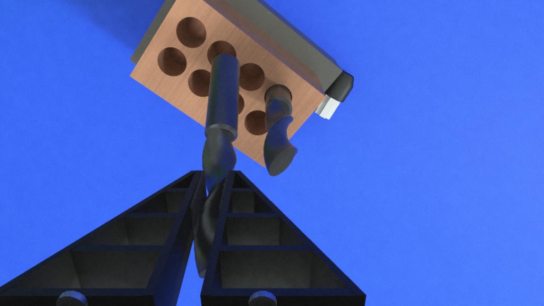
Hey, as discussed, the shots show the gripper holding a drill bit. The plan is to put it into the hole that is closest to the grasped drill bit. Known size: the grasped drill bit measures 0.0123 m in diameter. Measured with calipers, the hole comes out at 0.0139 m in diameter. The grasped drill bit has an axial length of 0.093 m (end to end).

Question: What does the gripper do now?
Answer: Tilt the drill bit's tail end 27.0° toward the top of the picture, pivoting on its leading end. Move the drill bit 4 mm to the left. Then guide it straight in.

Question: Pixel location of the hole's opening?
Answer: (221, 55)

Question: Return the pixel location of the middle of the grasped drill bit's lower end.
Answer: (226, 63)

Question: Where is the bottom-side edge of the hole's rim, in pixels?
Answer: (222, 70)

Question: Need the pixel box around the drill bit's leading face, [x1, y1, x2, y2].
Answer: [214, 54, 237, 72]

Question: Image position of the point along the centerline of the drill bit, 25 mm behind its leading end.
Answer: (223, 104)

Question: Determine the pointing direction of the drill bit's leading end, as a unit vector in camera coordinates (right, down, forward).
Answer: [-0.03, -0.80, 0.60]

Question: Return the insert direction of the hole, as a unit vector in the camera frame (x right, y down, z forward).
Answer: [0.00, -0.44, 0.90]

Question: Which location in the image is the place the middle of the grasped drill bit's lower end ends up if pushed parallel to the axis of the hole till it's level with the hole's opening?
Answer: (229, 56)

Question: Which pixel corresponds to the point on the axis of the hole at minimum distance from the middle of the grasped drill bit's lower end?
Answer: (217, 62)
